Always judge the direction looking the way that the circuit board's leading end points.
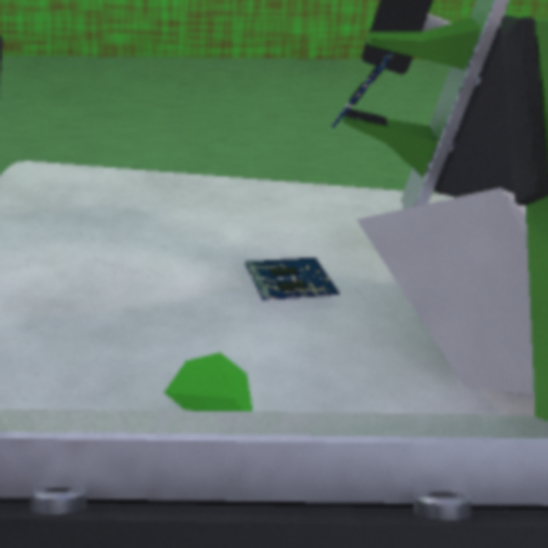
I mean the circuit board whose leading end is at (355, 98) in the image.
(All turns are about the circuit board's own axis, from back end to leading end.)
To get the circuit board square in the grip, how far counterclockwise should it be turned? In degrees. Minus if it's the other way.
-19
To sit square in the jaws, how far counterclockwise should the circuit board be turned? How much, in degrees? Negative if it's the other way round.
-19
